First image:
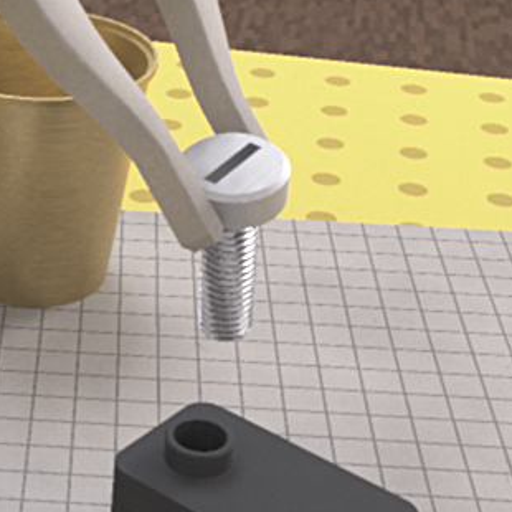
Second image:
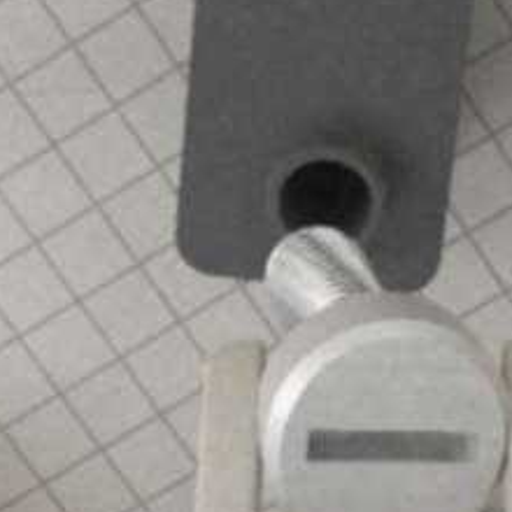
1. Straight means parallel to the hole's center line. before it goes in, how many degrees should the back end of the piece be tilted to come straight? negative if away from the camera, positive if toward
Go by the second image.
-3°
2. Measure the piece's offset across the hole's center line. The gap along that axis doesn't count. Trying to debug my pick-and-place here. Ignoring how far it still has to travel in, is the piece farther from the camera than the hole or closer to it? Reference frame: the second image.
Closer
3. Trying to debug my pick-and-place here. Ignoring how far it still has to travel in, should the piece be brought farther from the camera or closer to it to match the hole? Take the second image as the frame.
Farther
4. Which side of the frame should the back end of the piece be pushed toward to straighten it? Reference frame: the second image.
Left
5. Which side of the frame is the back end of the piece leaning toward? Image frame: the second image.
Right
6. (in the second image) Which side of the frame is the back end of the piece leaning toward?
Right
